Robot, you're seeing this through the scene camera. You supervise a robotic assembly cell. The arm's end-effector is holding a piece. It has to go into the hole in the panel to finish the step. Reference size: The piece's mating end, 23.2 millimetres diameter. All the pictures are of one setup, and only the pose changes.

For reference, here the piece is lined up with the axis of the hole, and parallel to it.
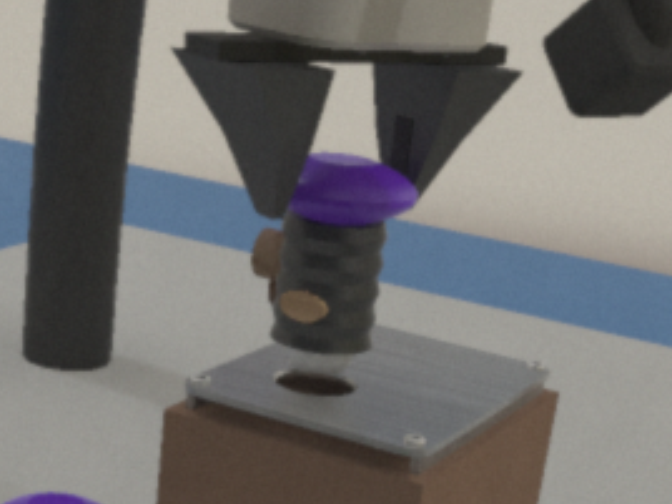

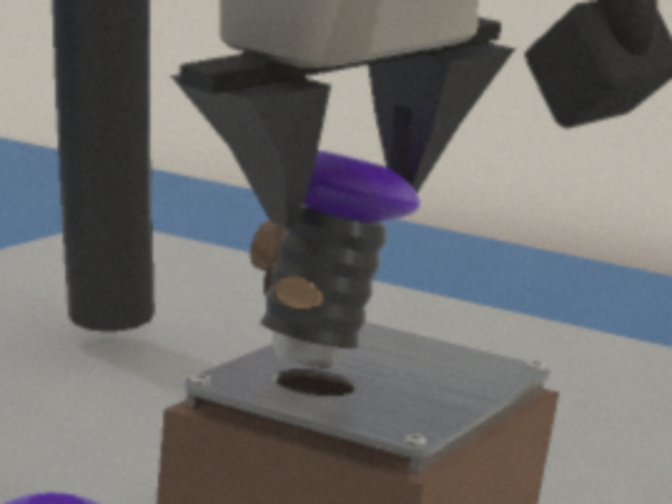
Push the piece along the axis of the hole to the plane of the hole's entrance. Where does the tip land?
(300, 375)
